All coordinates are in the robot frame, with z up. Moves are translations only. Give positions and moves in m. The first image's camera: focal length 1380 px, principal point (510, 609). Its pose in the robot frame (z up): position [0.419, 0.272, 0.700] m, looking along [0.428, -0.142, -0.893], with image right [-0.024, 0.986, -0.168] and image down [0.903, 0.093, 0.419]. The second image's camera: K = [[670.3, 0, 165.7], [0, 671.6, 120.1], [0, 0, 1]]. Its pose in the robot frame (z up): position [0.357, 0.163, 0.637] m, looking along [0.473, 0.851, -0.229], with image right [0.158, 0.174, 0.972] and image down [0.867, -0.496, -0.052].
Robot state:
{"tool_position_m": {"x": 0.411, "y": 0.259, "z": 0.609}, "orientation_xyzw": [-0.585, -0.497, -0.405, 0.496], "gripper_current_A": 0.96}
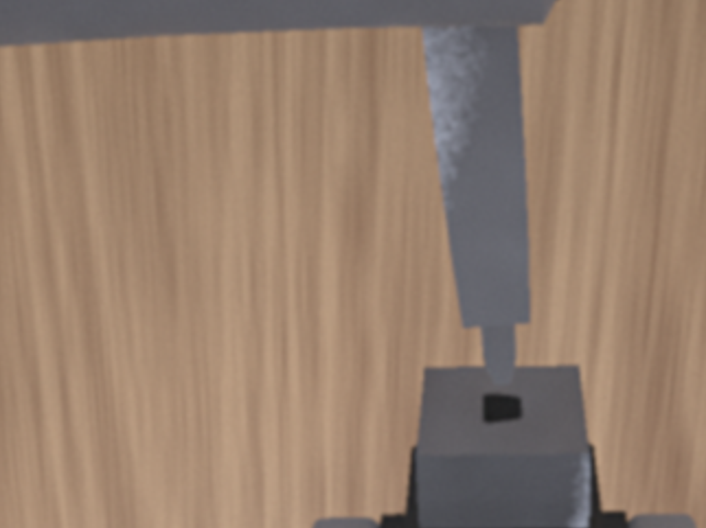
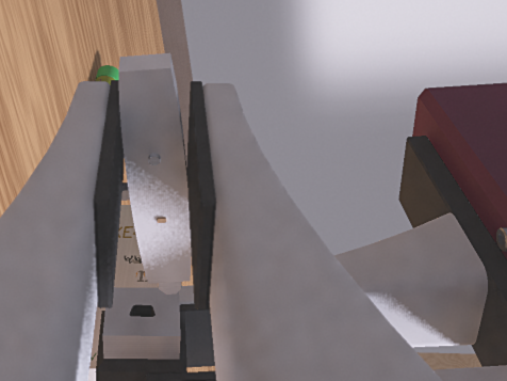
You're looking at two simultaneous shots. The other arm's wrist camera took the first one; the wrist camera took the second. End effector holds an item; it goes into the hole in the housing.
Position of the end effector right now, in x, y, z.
{"x": 0.411, "y": 0.259, "z": 0.609}

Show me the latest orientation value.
[-0.585, -0.497, -0.405, 0.496]

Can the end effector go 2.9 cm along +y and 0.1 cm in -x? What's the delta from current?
{"x": -0.001, "y": 0.029, "z": 0.000}
